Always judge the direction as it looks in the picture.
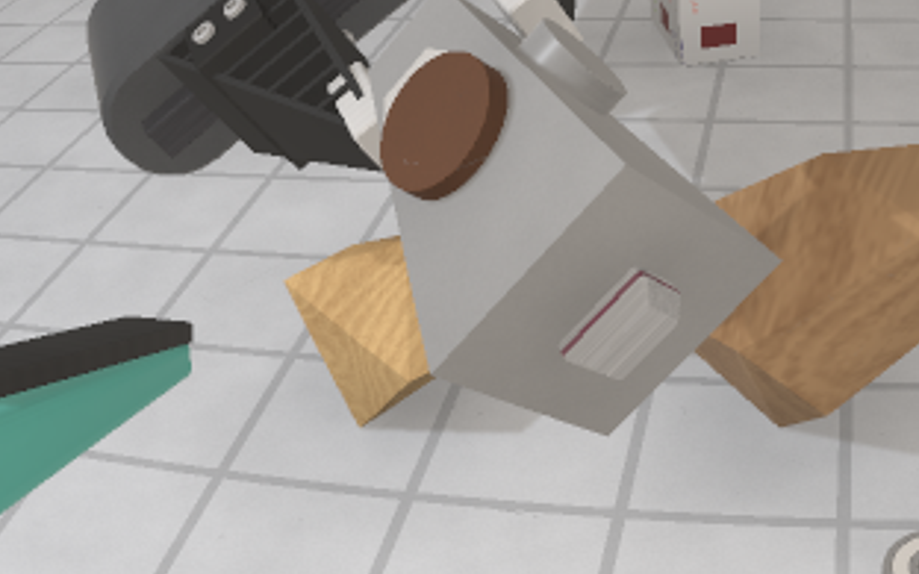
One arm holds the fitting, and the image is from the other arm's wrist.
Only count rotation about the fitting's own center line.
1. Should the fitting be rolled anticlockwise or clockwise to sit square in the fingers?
clockwise

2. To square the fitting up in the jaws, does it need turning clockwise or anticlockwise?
clockwise
